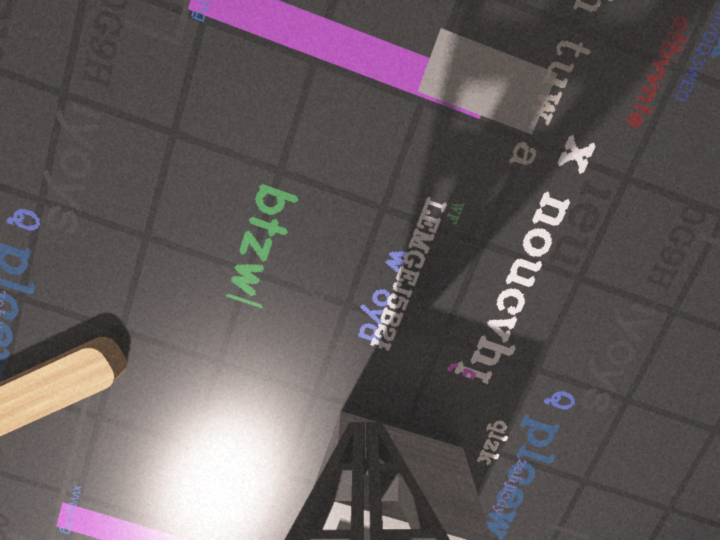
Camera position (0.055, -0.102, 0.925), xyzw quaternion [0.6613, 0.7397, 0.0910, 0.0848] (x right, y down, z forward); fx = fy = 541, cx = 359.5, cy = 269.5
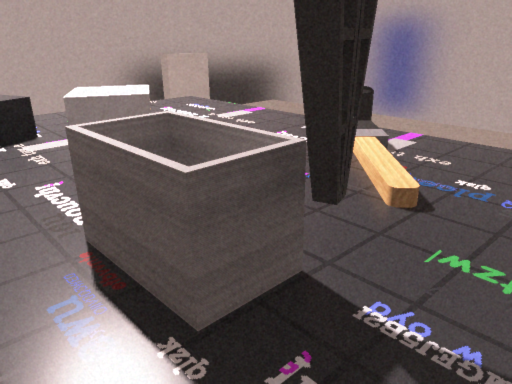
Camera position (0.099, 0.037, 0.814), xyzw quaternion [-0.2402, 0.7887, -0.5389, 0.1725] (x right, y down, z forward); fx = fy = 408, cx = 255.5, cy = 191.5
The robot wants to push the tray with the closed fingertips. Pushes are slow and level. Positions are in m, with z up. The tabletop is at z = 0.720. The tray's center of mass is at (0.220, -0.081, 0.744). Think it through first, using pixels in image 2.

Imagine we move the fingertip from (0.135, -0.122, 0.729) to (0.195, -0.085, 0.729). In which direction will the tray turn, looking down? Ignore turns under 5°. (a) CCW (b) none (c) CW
Center of mass: (181, 205)
Path: (399, 250) to (234, 248)
Looking along the push, its line passes 0.011 m left of the center of mass.
Pushing on the left turns it clockwise.
Answer: c
